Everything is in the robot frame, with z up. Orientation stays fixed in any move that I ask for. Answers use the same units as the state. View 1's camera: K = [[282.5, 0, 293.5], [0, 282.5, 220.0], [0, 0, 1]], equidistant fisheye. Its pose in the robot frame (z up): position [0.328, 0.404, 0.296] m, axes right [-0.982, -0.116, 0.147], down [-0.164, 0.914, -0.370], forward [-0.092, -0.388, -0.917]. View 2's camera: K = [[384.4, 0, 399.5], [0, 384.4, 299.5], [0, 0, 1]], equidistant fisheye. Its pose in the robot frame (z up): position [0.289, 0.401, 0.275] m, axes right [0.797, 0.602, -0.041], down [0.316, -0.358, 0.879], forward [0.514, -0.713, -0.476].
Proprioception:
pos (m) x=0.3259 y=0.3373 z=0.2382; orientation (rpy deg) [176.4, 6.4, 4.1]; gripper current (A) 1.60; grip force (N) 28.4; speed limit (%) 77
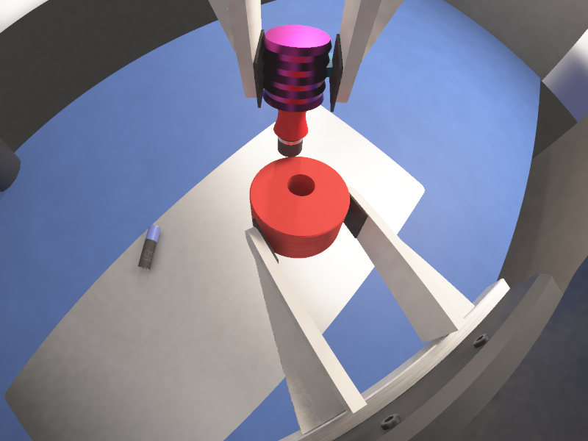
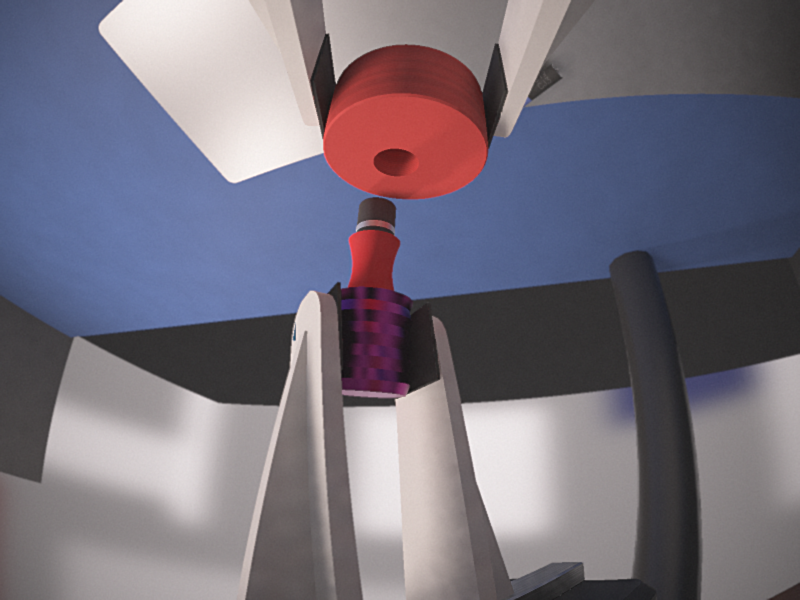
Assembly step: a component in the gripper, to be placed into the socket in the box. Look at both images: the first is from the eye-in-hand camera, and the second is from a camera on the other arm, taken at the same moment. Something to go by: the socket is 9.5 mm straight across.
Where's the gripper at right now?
x=0.3259 y=0.3373 z=0.2382
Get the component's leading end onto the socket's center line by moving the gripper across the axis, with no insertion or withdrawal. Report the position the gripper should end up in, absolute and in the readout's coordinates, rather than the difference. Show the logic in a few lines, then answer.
Now at x=0.3259 y=0.3373 z=0.2382
Move by x=-0.0056 y=0.0150 z=0.0029
x: 0.3259 - 0.0056 = 0.3203
y: 0.3373 + 0.0150 = 0.3523
z: 0.2382 + 0.0029 = 0.2411
Answer: x=0.3203 y=0.3523 z=0.2411
